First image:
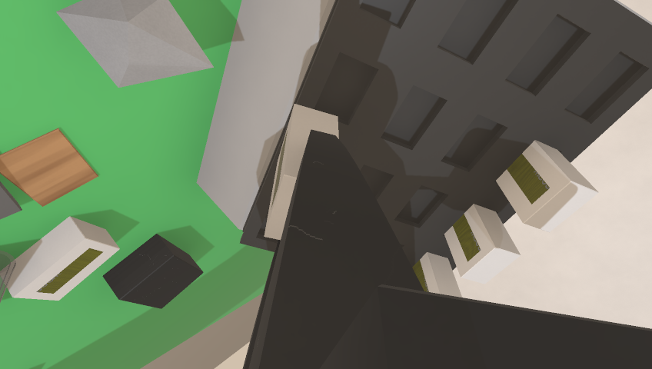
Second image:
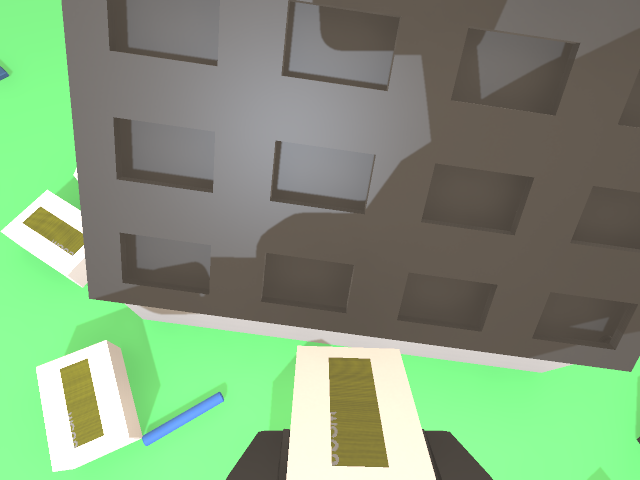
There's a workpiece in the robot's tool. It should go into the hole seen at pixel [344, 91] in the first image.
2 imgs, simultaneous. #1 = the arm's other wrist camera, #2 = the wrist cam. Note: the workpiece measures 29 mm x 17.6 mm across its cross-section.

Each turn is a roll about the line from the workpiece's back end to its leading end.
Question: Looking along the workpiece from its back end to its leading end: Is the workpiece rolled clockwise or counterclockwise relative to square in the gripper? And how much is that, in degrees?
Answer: 2.2 degrees clockwise
